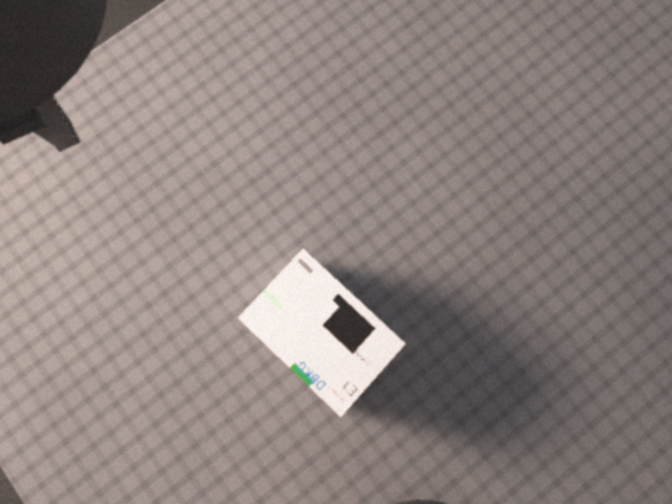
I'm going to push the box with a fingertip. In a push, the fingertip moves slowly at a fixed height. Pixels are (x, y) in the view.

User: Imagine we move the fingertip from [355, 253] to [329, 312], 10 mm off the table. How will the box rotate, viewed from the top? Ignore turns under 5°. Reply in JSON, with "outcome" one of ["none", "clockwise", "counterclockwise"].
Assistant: {"outcome": "none"}
